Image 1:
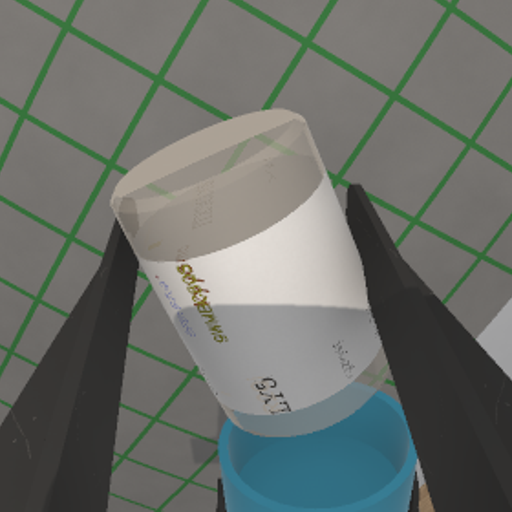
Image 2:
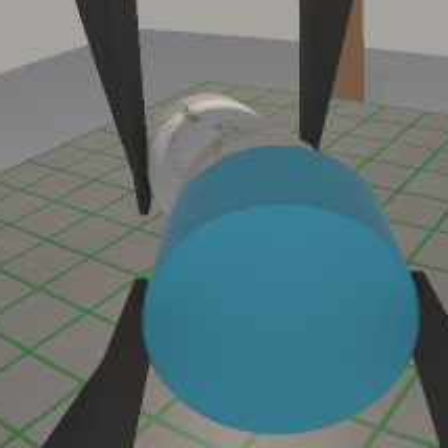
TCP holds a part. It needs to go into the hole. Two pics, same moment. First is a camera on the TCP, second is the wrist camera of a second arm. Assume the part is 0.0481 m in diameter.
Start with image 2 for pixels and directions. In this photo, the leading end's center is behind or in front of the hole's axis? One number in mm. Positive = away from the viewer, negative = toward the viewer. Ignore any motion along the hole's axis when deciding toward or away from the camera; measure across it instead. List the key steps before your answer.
Image 2: leading end at (265, 215), hole at (277, 253)
Image 1: leading end at (309, 376), hole at (318, 439)
Let g be the gap along the axis, d the offset away from image 2's camera, and s the offset to the right in image 2
s ≈ -2.7 mm
In image 2 it looks 11.3 mm out along the axis: 0.46 g - 0.89 d - 0.01 s = 11.3
In image 1 it looks 17.7 mm out along the axis: 0.68 g + 0.72 d + 0.1 s = 17.7
Solving: g = 25.7 mm, d = 0.6 mm
Answer: +0.6
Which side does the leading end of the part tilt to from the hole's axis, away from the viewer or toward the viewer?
toward
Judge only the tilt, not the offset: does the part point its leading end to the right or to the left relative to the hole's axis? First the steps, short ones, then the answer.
Leading end at (265, 215)
50 mm back along its center line: (217, 168)
If it were straight, that would be at (263, 158)
The difference has a component of 46.4 px to the left
At about 2.81 px/mm, that's 46.4 / 2.81 = 16.5 mm
Its tail end leans asin(16.5 / 50) = 19° that way, so its leading end points to the right
Answer: right
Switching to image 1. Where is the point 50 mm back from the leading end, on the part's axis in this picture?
(235, 222)
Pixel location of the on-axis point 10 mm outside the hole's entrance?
(319, 416)
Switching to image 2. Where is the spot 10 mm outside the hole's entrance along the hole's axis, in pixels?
(276, 236)
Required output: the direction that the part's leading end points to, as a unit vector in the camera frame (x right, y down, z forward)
[0.35, 0.24, -0.91]
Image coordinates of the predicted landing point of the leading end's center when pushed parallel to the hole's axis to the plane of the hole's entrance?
(266, 256)
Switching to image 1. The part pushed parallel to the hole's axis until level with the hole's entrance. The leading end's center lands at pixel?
(309, 439)
